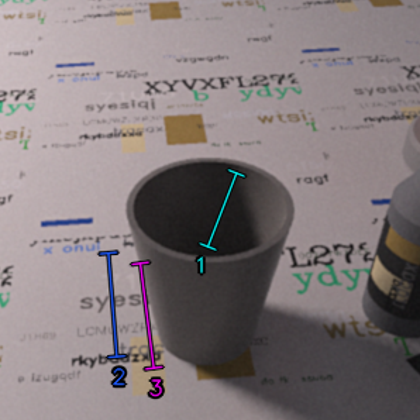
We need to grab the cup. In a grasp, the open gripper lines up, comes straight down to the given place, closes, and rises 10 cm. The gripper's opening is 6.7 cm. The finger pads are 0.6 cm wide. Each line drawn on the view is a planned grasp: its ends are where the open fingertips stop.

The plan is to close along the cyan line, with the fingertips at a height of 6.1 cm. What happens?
It's held firmly, and lifts cleanly.
